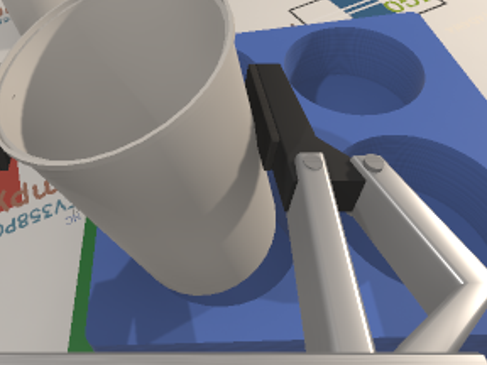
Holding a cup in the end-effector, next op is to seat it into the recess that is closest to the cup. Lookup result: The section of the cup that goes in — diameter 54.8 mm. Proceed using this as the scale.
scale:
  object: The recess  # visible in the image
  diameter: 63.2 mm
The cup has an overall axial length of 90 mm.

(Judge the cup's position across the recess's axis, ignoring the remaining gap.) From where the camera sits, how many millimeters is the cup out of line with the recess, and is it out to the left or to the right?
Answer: 4.6 mm, to the left

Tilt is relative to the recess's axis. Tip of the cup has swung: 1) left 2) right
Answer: 2

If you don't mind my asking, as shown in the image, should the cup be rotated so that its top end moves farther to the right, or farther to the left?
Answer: Its top end should move 11° farther to the right.

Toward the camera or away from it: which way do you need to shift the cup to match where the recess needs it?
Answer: Away

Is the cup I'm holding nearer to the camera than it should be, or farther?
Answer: It's nearer than it should be.

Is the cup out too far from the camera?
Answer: No
